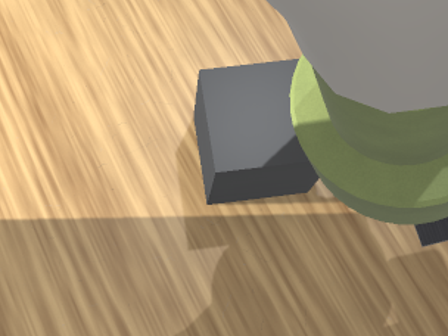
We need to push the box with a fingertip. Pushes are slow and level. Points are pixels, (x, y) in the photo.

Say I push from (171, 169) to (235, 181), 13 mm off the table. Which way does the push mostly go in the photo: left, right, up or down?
right

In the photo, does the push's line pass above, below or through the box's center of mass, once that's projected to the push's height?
Below it

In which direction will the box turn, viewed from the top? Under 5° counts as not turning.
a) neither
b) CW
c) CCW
c
